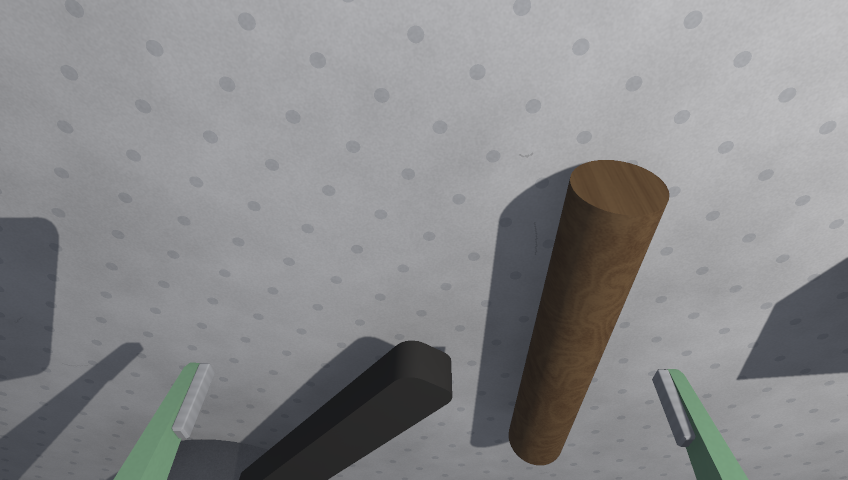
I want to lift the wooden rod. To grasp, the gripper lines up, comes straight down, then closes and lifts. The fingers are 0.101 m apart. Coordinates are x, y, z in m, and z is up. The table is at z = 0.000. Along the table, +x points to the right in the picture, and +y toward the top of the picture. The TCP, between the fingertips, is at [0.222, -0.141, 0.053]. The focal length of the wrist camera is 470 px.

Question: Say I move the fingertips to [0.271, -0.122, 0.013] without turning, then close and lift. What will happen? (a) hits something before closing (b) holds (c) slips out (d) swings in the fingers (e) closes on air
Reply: b

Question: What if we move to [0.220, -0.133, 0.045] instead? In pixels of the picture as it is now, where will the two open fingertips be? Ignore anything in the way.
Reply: [206, 317] and [644, 322]
